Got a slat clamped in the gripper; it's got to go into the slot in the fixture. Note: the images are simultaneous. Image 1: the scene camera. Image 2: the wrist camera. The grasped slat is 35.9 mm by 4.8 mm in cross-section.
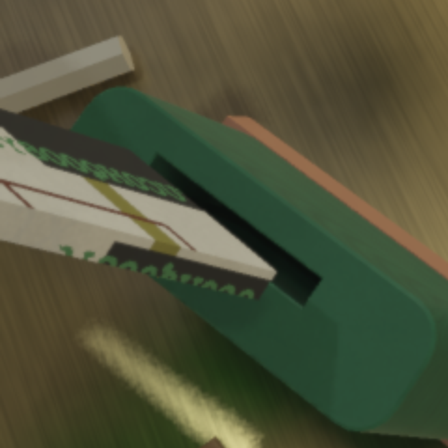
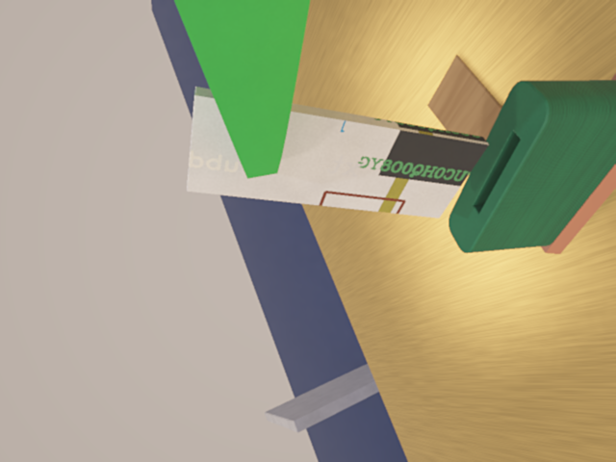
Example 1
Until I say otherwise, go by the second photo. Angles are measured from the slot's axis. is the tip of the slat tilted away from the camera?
yes
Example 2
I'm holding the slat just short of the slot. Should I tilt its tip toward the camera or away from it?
Toward the camera.
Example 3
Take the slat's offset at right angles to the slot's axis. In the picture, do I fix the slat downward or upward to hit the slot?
Fix it upward in the picture.
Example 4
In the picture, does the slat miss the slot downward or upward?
It misses downward in the picture.
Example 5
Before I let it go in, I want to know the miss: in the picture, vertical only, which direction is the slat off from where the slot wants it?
Down
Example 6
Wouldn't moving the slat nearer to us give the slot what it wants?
Yes
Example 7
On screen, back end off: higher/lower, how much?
Higher, 9°
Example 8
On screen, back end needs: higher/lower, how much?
Lower, 9°
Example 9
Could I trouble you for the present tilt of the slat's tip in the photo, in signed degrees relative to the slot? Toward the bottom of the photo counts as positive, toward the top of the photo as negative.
+9°
